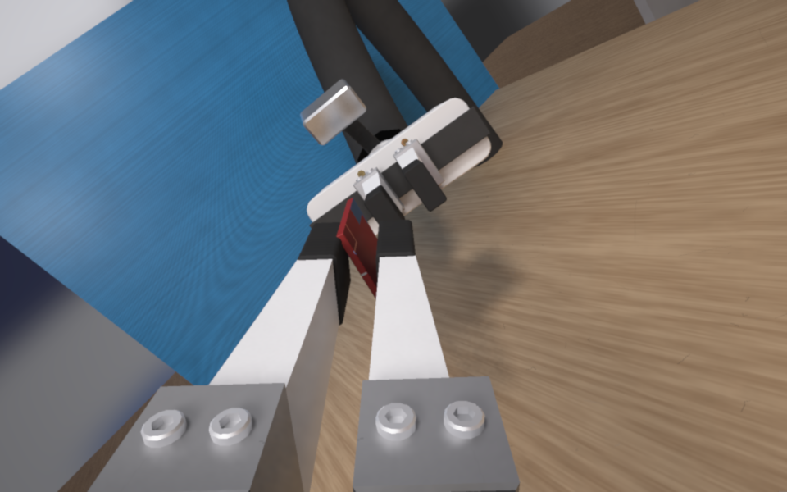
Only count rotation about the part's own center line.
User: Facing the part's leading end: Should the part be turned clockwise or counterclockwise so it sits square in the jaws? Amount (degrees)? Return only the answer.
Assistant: Counterclockwise, 26°
